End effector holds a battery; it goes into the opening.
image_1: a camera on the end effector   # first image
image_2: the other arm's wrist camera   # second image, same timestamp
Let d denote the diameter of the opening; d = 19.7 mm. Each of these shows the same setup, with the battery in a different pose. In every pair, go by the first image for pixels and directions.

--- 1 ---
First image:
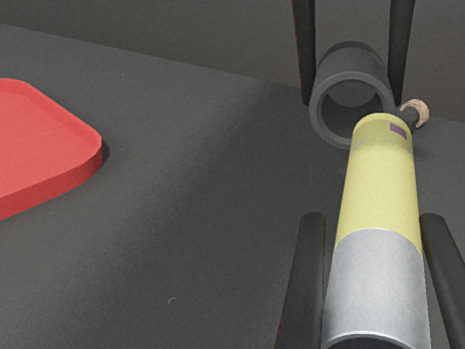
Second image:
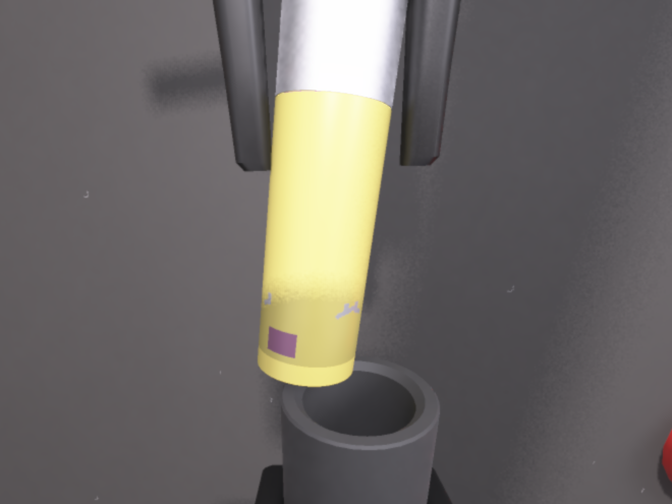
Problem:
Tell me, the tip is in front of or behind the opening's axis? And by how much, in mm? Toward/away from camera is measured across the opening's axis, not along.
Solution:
8.9 mm behind

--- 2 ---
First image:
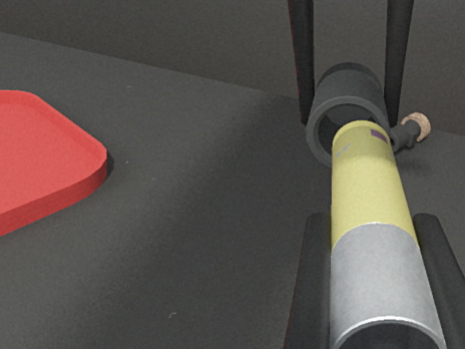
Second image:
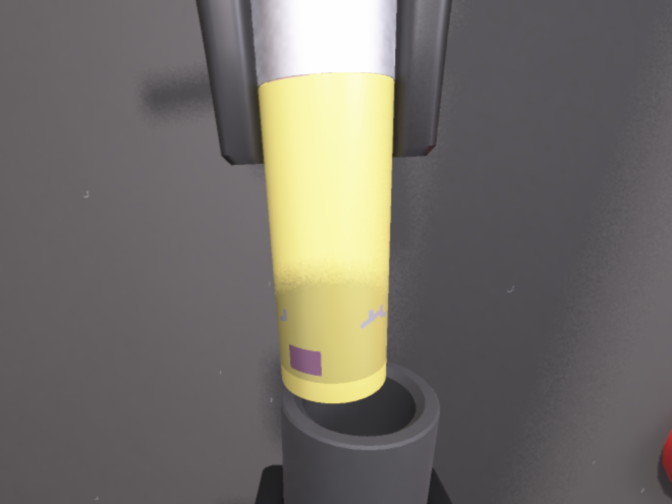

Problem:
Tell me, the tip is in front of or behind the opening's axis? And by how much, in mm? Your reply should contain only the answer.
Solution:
2.5 mm behind

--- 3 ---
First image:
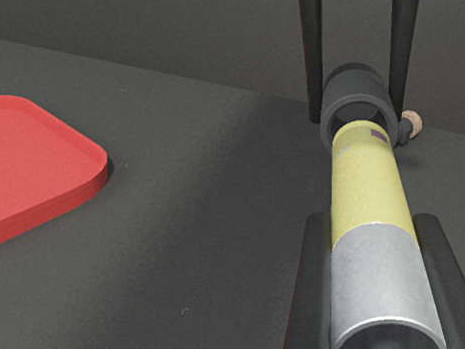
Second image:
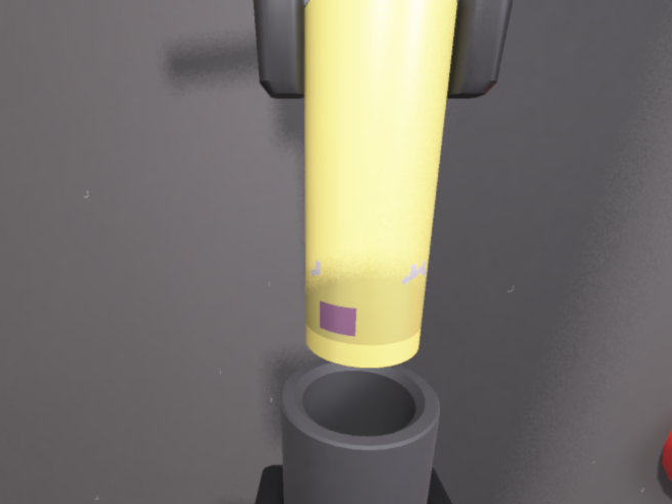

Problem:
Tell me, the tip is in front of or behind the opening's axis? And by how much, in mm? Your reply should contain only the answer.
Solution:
0.0 mm

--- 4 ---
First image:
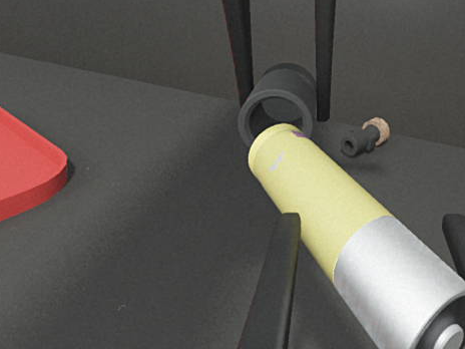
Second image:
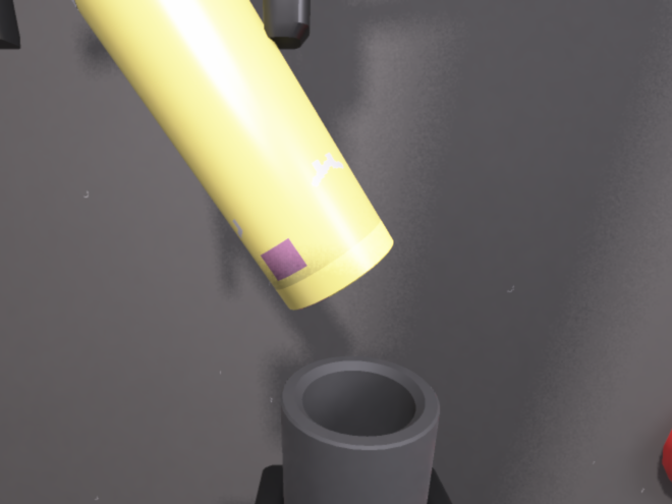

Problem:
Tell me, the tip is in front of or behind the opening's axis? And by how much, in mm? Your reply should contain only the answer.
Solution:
2.9 mm in front

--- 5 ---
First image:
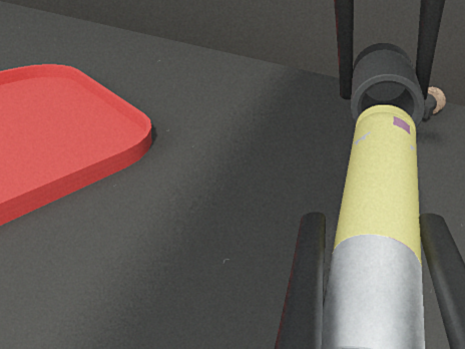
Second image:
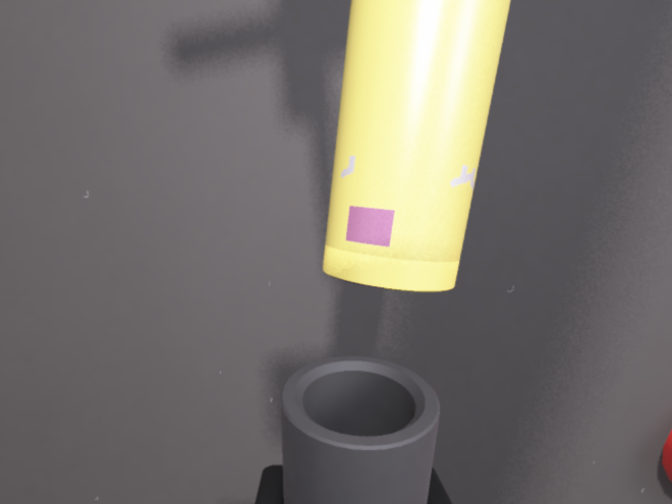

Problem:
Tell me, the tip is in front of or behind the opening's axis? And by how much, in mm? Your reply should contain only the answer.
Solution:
5.1 mm in front

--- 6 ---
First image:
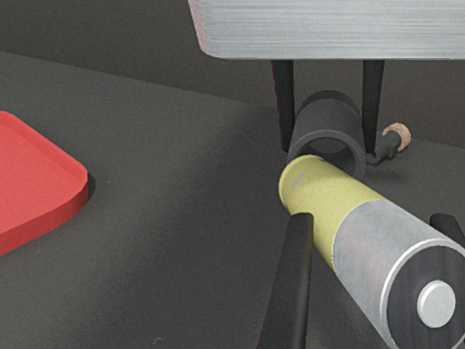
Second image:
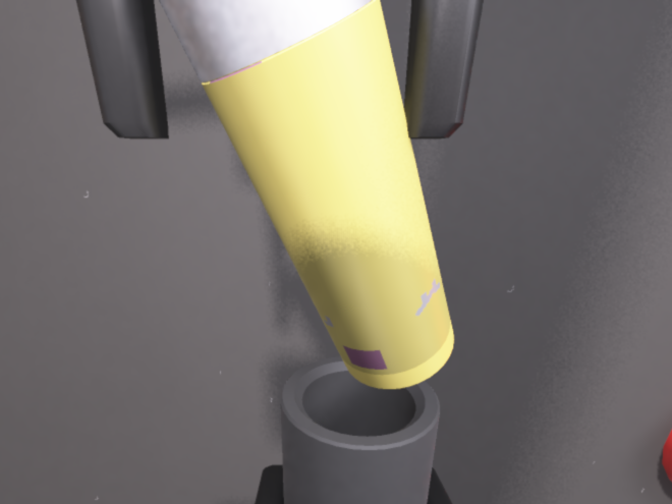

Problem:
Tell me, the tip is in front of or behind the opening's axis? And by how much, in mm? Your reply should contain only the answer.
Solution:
0.7 mm behind
